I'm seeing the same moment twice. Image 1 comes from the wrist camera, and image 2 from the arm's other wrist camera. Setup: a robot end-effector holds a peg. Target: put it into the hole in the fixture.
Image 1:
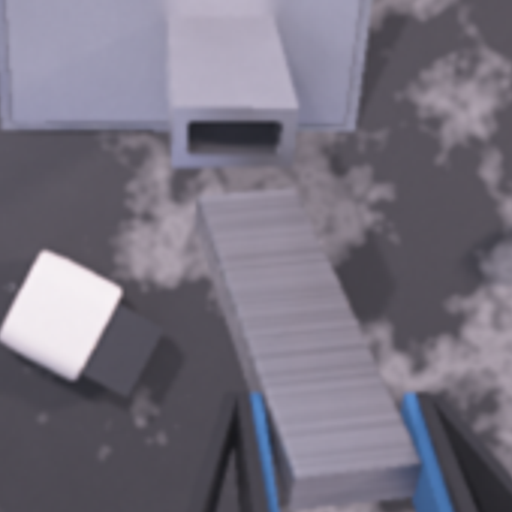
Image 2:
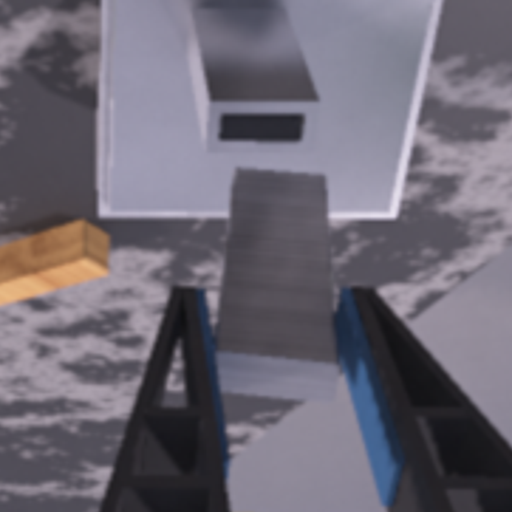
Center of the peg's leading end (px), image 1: (245,208)
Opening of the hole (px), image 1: (234,137)
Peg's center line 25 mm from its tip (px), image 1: (281,299)
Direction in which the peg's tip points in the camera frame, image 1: [-0.16, -0.68, 0.72]
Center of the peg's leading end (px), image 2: (278,187)
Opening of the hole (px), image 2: (261,127)
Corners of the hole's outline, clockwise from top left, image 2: (220,112), (306,112), (302,142), (217,141)
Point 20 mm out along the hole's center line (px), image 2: (274,176)
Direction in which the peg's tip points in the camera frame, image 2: [0.17, -0.48, 0.86]
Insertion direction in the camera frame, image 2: [0.00, -0.59, 0.81]
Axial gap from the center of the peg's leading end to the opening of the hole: 25.9 mm
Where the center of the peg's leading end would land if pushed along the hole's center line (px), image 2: (260,122)
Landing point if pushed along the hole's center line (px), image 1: (235,143)

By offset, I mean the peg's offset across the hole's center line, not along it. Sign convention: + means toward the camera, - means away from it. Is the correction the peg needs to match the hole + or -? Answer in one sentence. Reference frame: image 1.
The correction is +.

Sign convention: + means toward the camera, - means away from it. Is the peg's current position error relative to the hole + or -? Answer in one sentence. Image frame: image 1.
The error is -.

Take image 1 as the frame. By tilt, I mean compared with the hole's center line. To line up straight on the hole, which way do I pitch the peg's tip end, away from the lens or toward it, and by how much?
Away from the lens, 8.7°

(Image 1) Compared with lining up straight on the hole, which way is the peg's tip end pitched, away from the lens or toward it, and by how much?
Toward the lens, 8.7°

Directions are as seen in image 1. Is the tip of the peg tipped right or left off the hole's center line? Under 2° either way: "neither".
Left

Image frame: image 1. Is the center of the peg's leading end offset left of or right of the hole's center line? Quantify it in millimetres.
0.0 mm

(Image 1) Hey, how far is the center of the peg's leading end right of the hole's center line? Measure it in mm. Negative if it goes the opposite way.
0.0
